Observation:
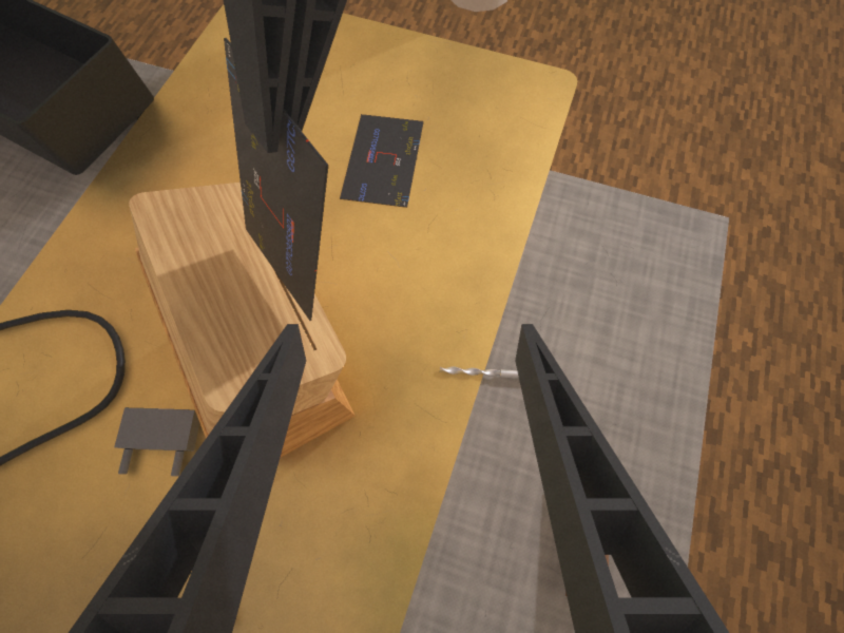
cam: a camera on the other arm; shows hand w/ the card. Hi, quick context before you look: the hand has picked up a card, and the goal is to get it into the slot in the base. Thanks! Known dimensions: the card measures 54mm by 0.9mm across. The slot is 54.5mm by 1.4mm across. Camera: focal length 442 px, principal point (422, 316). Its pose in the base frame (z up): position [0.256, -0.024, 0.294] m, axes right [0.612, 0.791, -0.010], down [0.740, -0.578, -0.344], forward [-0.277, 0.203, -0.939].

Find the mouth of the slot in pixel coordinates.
(290, 299)
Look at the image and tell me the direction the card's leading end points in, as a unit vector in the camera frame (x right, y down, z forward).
[-0.26, 0.48, 0.84]
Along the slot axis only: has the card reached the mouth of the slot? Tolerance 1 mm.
no
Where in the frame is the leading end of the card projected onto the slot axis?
(294, 285)
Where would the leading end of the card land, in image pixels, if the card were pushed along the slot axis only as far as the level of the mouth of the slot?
(274, 288)
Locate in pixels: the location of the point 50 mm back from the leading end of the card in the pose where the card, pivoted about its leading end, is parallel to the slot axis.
(293, 189)
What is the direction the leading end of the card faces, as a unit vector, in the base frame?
[-0.04, -0.31, -0.95]
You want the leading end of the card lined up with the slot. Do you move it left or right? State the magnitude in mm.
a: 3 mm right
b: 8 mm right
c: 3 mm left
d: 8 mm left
b
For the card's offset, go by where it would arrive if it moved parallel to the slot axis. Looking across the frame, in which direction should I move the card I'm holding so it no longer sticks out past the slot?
To the right.
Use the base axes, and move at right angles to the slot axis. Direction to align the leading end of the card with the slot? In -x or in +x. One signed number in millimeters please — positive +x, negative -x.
8
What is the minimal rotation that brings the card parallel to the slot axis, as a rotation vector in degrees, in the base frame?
[-7, 1, 0]
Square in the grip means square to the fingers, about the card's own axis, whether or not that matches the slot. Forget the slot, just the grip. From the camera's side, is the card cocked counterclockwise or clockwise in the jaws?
counterclockwise
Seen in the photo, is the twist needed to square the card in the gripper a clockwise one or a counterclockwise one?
It's a clockwise twist.
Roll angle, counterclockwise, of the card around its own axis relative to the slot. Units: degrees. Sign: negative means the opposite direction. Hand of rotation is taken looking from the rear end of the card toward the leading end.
7
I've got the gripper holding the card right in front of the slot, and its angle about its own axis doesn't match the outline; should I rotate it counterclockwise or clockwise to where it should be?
Rotate it 7° clockwise.
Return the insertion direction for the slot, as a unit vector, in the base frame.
[-0.06, -0.42, -0.90]
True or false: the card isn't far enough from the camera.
False
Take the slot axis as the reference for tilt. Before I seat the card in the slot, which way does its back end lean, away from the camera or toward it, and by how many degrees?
Toward the camera, by 4 degrees.
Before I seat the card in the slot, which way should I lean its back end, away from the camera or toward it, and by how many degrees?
Away from the camera, by 4 degrees.
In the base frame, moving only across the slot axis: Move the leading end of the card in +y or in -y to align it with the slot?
+y
